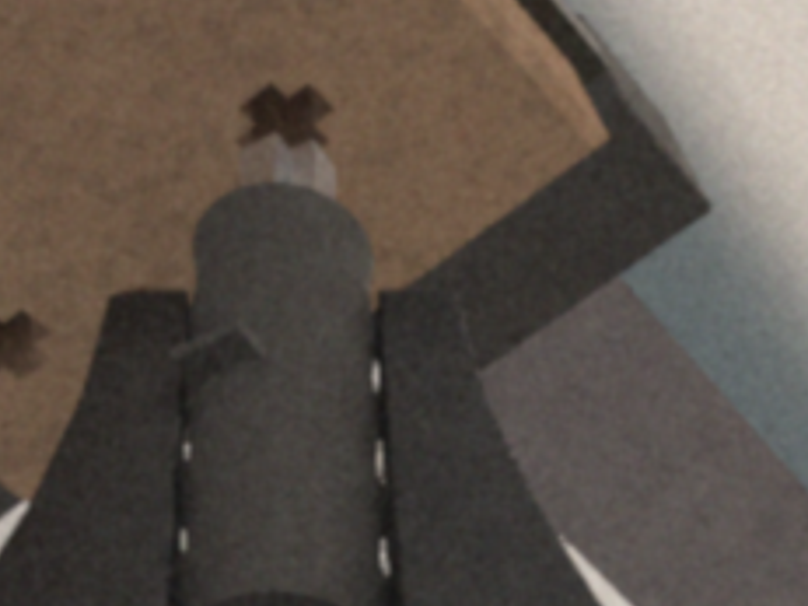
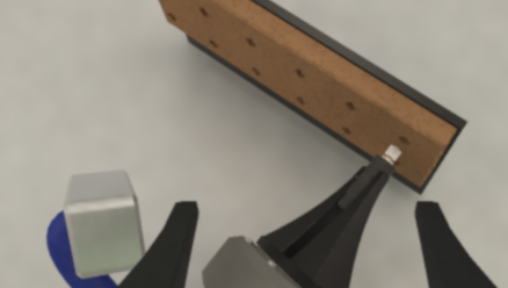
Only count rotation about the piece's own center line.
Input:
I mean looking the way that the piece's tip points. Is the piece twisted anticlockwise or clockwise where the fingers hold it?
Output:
anticlockwise

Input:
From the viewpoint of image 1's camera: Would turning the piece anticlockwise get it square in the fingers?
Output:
no

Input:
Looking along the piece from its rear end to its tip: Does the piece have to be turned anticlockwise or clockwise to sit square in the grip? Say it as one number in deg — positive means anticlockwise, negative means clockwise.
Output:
-31.8

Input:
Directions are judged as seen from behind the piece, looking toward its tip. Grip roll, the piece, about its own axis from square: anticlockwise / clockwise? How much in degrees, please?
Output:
31.8° anticlockwise
